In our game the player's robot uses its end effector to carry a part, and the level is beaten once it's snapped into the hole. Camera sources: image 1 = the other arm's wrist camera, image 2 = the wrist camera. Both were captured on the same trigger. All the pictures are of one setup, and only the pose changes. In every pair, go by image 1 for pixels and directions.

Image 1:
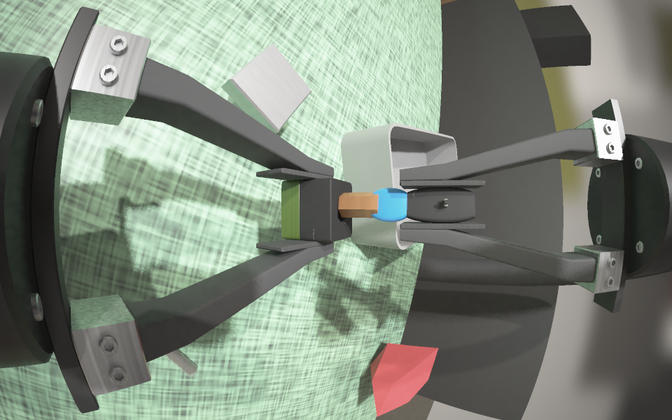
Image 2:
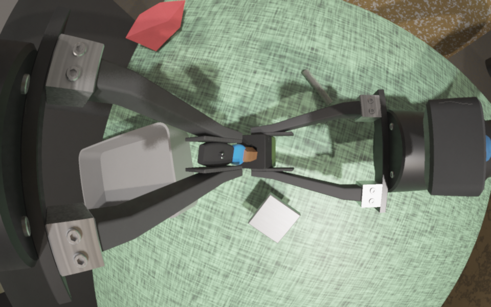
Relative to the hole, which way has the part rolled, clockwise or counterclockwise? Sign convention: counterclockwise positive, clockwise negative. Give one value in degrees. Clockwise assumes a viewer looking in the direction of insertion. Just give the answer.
-10
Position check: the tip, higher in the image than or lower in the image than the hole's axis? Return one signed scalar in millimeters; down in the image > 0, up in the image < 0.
-2.2
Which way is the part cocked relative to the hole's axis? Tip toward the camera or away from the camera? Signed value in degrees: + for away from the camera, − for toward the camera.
-2
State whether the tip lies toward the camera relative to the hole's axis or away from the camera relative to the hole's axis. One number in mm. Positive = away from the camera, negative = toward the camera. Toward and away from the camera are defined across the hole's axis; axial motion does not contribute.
-1.3
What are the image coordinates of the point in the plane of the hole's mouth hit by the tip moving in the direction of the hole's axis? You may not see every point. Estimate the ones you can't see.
(341, 205)

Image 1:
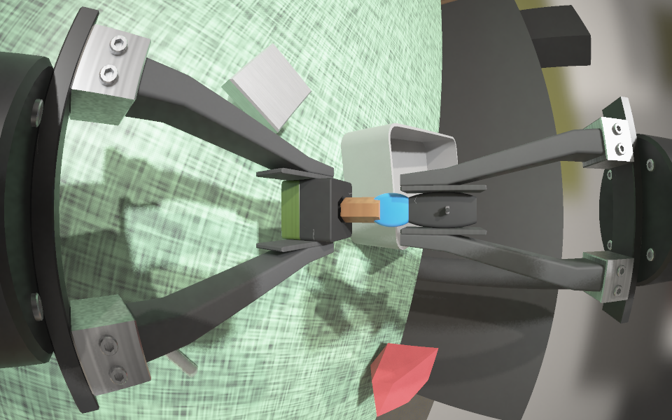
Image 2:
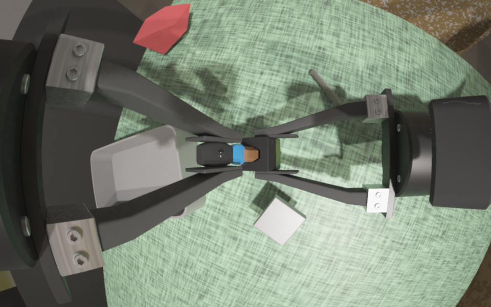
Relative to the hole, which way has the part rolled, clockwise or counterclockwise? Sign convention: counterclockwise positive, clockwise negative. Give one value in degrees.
0
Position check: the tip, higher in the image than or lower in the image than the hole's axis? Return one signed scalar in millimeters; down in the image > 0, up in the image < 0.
0.0
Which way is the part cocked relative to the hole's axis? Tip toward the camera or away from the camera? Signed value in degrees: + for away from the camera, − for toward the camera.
0
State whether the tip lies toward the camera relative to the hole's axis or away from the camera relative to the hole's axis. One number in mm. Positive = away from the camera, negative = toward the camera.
0.0
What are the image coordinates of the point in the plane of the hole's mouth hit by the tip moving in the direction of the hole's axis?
(342, 210)
